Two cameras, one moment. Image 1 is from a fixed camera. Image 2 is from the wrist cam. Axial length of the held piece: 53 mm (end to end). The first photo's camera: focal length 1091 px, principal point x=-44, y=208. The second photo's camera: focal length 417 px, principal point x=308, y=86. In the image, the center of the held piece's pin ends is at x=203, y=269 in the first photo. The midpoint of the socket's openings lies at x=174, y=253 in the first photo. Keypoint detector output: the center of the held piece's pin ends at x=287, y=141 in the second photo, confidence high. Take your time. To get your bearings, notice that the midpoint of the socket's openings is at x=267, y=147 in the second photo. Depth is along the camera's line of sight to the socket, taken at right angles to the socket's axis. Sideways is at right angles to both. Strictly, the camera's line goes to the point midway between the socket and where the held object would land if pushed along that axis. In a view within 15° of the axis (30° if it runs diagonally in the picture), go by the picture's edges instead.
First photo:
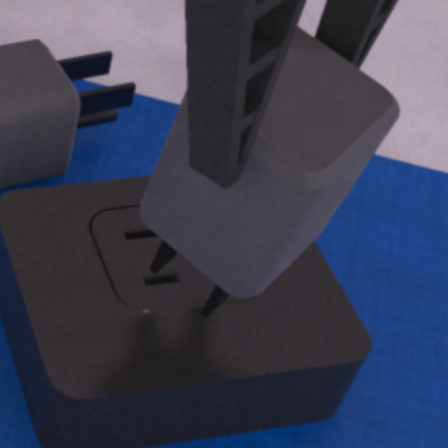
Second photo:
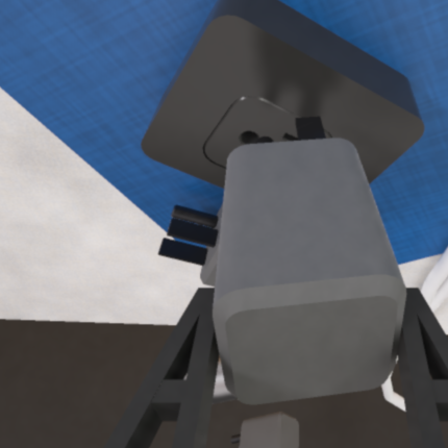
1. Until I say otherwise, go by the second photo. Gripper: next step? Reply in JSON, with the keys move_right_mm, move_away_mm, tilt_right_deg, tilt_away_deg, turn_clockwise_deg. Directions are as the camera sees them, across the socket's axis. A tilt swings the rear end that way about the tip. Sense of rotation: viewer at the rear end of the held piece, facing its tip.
{"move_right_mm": -5.3, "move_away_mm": 10.5, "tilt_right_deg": -5, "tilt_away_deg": 9, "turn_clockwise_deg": 33}
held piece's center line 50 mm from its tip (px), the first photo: x=290, y=106
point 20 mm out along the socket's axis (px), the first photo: x=195, y=183
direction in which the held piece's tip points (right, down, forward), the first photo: [-0.09, 0.56, 0.83]
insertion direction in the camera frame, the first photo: [-0.06, 0.70, 0.71]
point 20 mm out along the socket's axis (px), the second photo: x=261, y=204
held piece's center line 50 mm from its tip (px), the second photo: x=310, y=331
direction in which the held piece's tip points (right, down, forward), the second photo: [-0.11, -0.46, 0.88]
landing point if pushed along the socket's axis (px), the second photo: x=289, y=121
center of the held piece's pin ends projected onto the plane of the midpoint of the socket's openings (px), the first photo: x=194, y=296
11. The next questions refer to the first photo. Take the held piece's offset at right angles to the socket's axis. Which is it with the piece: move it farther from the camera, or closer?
Move it farther from the camera, 10 mm.
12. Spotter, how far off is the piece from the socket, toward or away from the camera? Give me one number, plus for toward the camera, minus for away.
+10 mm
